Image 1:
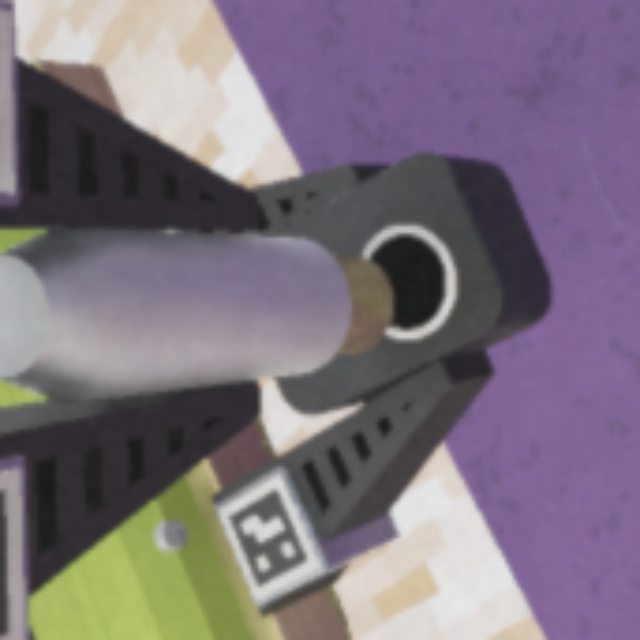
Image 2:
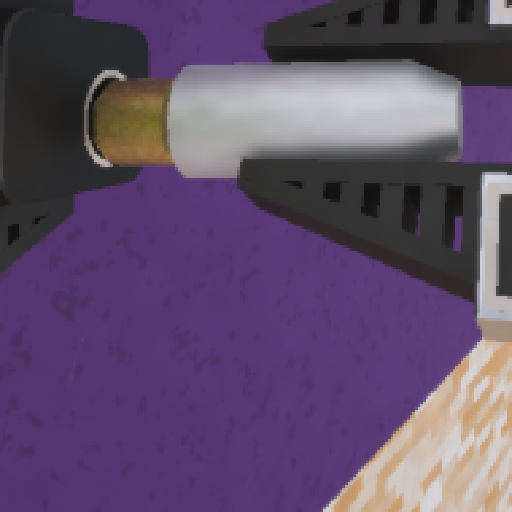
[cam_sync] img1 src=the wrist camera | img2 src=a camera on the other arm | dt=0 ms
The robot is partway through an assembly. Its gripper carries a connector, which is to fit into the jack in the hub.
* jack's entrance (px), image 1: (405, 282)
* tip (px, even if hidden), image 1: (360, 303)
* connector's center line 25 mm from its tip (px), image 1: (230, 308)
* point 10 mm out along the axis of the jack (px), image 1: (361, 285)
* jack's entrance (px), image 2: (110, 117)
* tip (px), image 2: (106, 122)
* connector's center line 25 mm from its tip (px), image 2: (262, 120)
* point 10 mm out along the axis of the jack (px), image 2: (167, 119)
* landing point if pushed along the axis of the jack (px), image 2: (89, 121)
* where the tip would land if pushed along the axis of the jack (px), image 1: (372, 302)
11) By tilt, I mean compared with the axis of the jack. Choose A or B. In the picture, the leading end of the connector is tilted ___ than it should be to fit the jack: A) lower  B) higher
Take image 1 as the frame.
A
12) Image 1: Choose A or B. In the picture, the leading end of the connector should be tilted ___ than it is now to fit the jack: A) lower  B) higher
B
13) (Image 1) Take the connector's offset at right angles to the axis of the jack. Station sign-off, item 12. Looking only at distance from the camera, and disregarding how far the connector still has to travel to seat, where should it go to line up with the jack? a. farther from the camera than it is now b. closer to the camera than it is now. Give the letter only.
b
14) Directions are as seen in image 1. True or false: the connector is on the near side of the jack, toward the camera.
False
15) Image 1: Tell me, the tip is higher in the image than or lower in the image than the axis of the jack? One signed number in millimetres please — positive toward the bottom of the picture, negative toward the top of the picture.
2.4
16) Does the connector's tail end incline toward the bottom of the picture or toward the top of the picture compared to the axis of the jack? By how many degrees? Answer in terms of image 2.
2° up
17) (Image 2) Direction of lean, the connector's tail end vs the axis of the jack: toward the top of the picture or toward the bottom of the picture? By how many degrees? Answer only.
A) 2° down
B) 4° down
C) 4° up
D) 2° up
D
